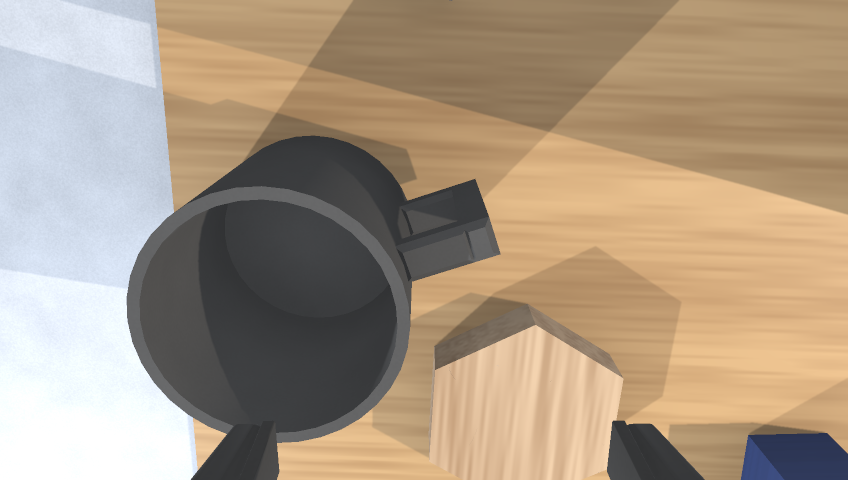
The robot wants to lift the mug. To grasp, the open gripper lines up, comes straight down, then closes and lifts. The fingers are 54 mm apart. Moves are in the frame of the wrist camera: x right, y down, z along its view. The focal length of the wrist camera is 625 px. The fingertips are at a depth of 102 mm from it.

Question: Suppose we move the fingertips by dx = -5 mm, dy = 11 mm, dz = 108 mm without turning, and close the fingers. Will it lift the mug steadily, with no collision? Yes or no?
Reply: No
